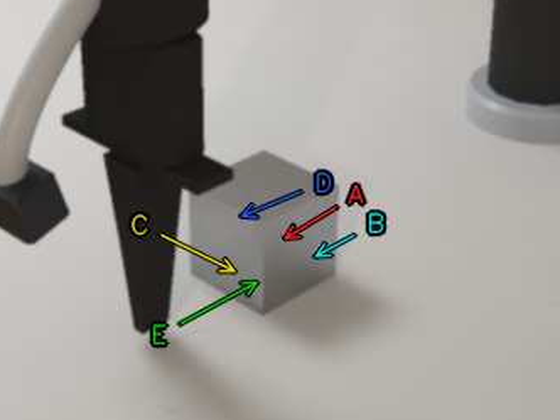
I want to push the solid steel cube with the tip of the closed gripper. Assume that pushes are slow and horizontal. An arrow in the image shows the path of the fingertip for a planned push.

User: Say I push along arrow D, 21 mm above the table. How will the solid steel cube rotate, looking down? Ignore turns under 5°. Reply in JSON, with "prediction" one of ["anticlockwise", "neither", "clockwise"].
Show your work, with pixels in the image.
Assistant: The push goes from (301, 191) to (242, 216).
In the image, it goes mostly left.
The center of mass is at (263, 230). Projected to the push's height, it's at (263, 238).
The push's line passes above the center of mass.
Pushing left, above the center of mass, turns it counterclockwise.
Answer: {"prediction": "anticlockwise"}
